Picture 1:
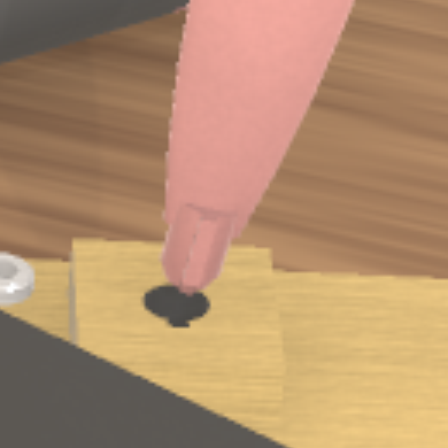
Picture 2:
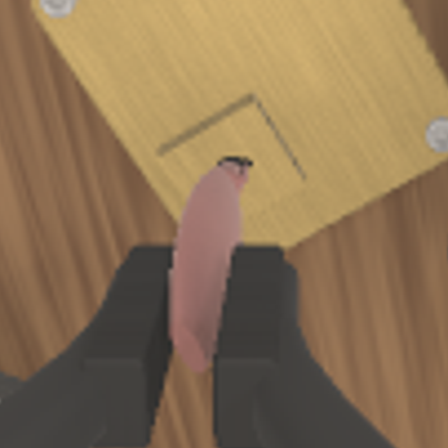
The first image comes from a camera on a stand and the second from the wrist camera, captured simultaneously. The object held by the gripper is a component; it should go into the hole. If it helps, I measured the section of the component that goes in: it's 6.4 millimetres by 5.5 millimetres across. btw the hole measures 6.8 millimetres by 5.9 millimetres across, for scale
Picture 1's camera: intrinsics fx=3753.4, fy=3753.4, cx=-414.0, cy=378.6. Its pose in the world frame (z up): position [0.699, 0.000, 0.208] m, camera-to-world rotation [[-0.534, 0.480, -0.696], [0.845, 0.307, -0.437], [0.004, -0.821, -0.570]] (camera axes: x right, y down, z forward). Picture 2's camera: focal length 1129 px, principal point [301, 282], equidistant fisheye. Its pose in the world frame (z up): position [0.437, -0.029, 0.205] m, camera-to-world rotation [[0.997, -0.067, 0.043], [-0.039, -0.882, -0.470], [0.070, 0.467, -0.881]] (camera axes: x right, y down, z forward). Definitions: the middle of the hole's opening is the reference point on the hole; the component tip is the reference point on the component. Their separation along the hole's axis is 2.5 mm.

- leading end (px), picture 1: [186, 277]
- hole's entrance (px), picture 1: [176, 302]
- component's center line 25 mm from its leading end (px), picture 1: [258, 37]
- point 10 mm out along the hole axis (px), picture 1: [187, 207]
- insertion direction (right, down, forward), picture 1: [0.00, 0.82, 0.57]
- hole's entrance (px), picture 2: [231, 171]
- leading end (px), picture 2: [228, 174]
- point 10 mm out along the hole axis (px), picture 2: [232, 194]
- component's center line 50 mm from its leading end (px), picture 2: [205, 274]
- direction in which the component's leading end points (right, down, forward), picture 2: [0.00, -0.35, 0.94]
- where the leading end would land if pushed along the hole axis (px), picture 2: [228, 169]
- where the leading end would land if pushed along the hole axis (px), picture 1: [183, 301]
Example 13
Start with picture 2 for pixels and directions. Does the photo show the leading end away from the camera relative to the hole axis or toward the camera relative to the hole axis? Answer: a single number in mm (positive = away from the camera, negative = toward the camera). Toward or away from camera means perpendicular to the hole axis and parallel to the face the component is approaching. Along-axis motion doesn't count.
-0.5
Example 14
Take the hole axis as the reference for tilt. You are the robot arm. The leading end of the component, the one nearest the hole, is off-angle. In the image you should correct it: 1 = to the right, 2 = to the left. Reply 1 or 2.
2
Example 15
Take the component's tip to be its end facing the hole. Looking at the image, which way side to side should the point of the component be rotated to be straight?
Left
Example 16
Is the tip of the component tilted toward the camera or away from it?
away
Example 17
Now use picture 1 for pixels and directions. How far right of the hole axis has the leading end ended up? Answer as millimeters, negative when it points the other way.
0.6
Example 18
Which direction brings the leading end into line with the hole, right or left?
left
